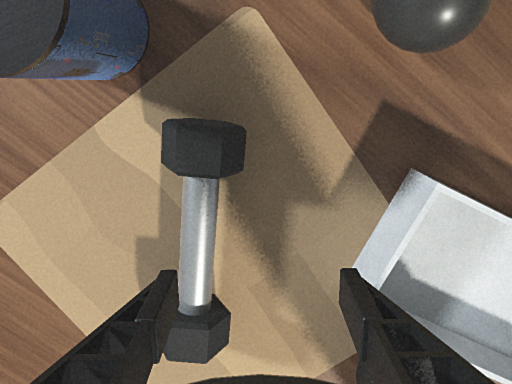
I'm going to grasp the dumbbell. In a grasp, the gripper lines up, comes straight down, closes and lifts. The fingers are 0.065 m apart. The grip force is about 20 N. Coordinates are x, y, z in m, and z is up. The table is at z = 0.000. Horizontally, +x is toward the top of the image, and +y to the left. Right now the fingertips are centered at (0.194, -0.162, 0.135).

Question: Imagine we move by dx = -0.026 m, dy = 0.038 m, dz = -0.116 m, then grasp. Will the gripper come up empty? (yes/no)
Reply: no
